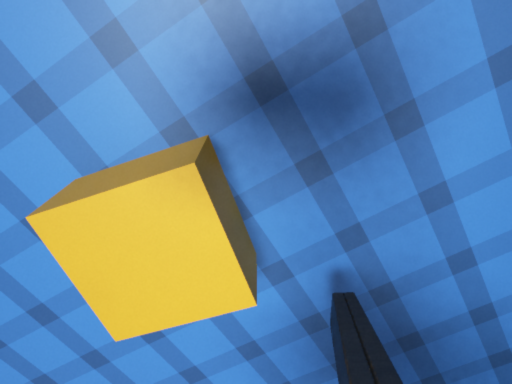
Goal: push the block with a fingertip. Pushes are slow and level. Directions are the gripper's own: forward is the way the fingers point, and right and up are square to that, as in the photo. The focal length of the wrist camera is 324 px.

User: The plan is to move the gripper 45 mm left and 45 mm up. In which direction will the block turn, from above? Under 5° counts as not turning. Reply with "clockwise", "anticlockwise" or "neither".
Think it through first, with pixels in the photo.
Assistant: The push goes from [340, 305] to [212, 203].
In the photo, it goes mostly left.
The center of mass is at [161, 239]. Projected to the push's height, it's at [158, 246].
The push's line passes above the center of mass.
Pushing left, above the center of mass, turns it counterclockwise.
Answer: anticlockwise
